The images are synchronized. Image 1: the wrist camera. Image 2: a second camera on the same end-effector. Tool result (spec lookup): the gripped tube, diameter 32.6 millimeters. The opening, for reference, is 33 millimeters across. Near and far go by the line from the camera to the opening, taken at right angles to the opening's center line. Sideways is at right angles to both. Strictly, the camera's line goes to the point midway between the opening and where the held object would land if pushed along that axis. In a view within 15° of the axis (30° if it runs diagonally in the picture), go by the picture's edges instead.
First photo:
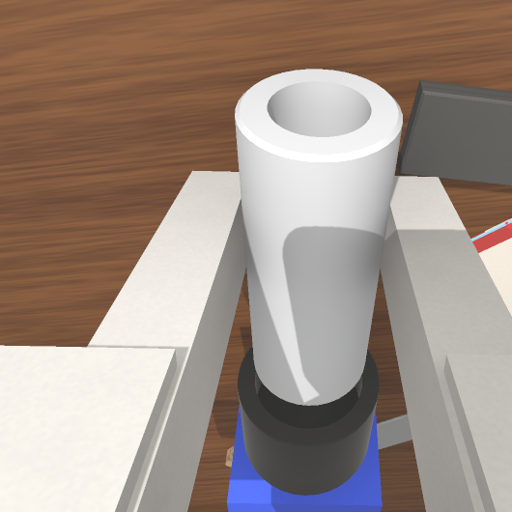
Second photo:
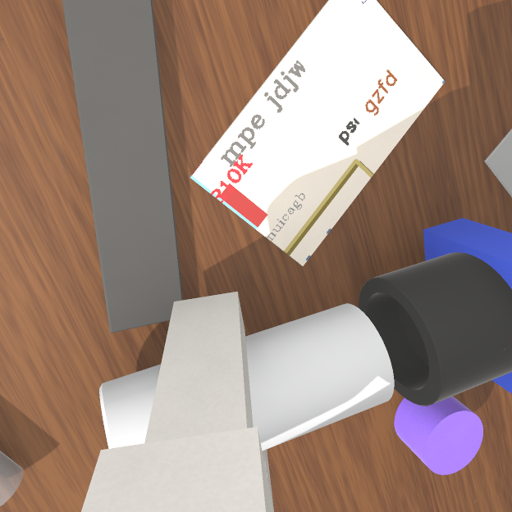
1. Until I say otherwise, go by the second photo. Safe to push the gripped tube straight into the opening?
Yes. It's lined up and straight, so guide it straight in.
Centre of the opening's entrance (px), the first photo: (308, 377)
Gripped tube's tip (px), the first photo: (309, 353)
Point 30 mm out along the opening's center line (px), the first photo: (311, 316)
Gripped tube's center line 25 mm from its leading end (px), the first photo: (312, 299)
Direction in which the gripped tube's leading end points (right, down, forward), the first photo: [-0.04, 0.75, 0.66]
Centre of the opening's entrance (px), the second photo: (394, 340)
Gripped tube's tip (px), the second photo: (362, 351)
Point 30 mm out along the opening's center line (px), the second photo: (316, 368)
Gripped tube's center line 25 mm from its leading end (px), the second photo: (295, 376)
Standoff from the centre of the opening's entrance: 12.5 mm
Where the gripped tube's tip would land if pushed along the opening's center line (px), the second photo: (394, 340)
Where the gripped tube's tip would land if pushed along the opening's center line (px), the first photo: (309, 376)
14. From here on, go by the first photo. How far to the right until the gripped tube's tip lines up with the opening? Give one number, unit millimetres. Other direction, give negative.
0.0
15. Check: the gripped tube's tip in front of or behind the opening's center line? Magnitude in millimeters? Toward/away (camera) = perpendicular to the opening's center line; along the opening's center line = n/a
0.0 mm
